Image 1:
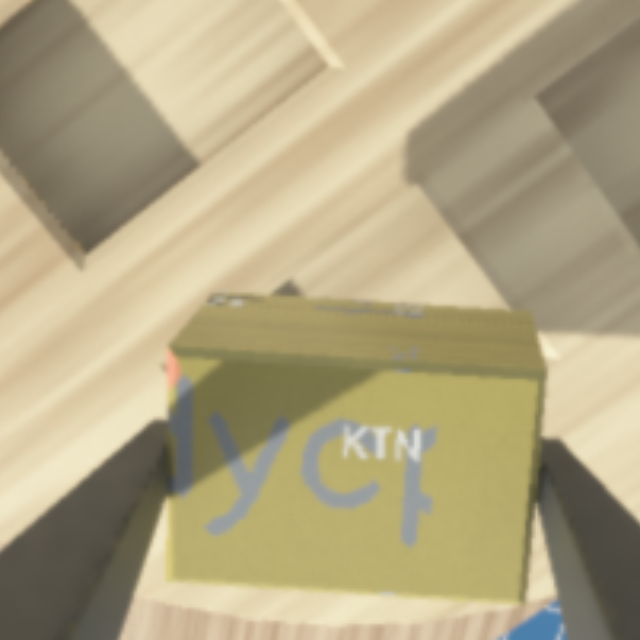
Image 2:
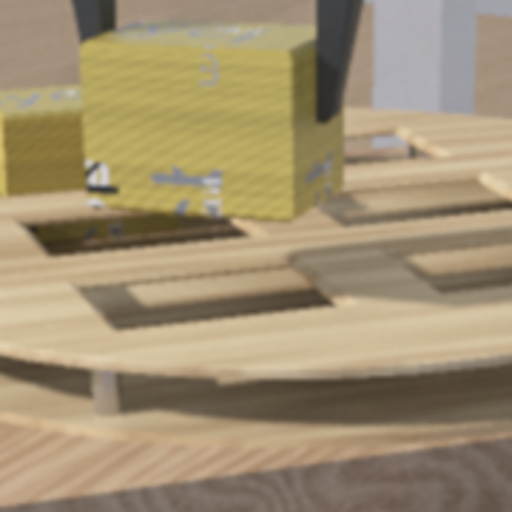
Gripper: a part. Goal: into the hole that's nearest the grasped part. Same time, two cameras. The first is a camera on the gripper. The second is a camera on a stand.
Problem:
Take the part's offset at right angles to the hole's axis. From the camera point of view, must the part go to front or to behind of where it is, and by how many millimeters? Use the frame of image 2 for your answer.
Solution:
To behind, 1.0 mm

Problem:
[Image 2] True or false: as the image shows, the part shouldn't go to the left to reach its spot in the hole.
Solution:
False

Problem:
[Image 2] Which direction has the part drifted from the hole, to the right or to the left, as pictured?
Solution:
It has drifted to the right.
